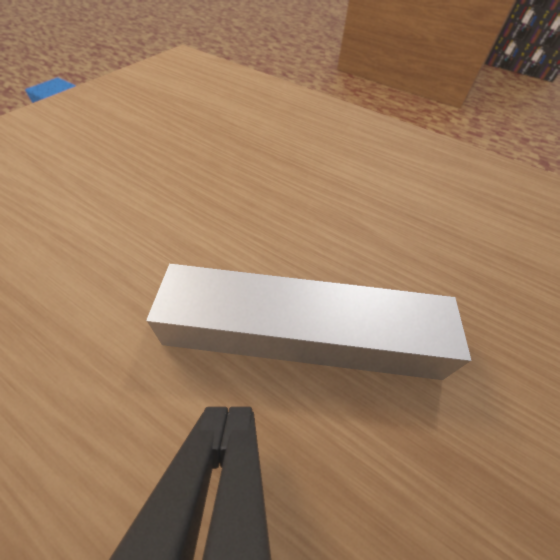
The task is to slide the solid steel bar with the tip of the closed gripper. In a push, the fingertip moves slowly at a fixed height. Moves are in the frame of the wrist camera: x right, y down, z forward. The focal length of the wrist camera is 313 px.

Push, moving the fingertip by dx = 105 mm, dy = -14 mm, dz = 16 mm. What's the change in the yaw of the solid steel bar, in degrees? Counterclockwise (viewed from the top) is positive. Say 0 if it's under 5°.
0

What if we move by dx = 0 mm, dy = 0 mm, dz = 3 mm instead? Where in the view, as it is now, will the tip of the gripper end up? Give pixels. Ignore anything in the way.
[229, 411]
